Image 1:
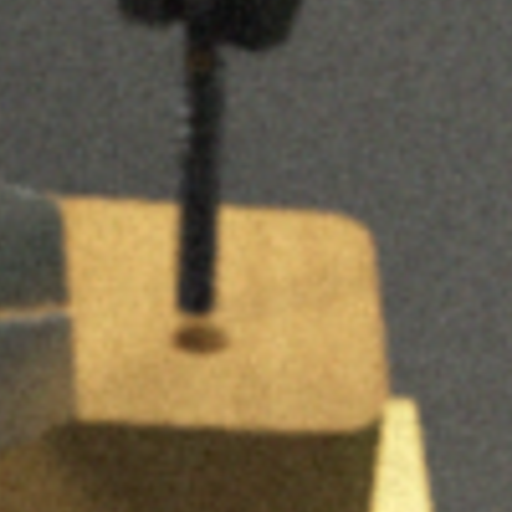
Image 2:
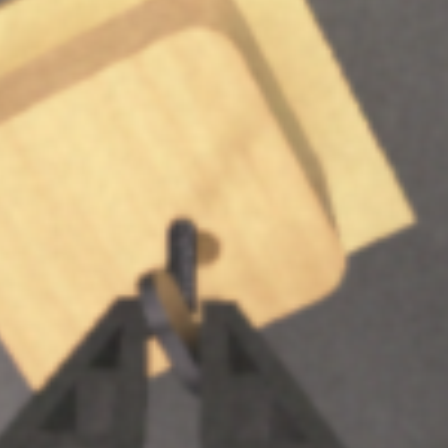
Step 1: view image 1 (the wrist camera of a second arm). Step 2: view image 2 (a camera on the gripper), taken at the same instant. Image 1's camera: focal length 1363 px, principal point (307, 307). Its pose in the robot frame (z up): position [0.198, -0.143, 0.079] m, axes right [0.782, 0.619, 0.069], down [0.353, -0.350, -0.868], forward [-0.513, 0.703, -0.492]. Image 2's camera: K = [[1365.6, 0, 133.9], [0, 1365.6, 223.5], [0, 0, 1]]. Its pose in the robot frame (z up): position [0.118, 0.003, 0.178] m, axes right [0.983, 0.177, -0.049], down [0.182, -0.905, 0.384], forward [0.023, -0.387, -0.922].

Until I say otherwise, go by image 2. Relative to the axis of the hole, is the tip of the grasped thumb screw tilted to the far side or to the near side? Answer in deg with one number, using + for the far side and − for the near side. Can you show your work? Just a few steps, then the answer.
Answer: If it were straight, the grasped thumb screw would be seen about 23° from end-on
It's seen about 23° from end-on
Its tail end leans 23 - 23 = 0°
=> 0

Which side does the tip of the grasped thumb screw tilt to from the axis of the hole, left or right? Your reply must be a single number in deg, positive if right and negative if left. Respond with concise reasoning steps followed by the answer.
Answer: Tip at (182, 229)
30 mm back along its center line: (177, 339)
If it were straight, that would be at (177, 339)
The difference has a component of 0.0 px right
At about 9.39 px/mm, that's 0.0 / 9.39 = 0.0 mm
Its tail end leans asin(0.0 / 30) = 0° that way
=> 0

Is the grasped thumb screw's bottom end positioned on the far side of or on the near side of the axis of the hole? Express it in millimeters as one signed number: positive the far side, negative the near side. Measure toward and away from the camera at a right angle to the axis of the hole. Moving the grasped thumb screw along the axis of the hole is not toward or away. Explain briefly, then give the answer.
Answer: Image 2: tip at (182, 229), hole at (201, 249)
Image 1: tip at (195, 308), hole at (200, 338)
Let g be the gap along the axis, d the offset away from image 2's camera, and s the offset to the right in image 2
s ≈ -2.5 mm
In image 2 it looks -2.4 mm out along the axis: 0.4 g + 0.92 d + 0.02 s = -2.4
In image 1 it looks 2.7 mm out along the axis: 0.86 g - 0.44 d - 0.27 s = 2.7
Solving: g = 0.9 mm, d = -2.9 mm
=> -2.9
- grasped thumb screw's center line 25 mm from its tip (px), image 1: (204, 38)
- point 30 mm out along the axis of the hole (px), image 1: (212, 2)
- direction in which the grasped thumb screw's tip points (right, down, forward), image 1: [-0.07, 0.87, 0.49]
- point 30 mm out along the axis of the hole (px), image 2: (200, 360)
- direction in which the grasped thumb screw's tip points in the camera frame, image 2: [0.05, -0.38, 0.92]
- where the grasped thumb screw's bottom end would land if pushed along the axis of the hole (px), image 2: (182, 227)
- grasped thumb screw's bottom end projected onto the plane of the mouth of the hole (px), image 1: (195, 316)

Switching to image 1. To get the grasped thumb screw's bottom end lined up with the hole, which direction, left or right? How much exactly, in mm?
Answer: right, 0.5 mm

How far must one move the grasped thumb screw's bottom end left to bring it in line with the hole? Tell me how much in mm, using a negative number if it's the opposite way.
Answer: -0.5
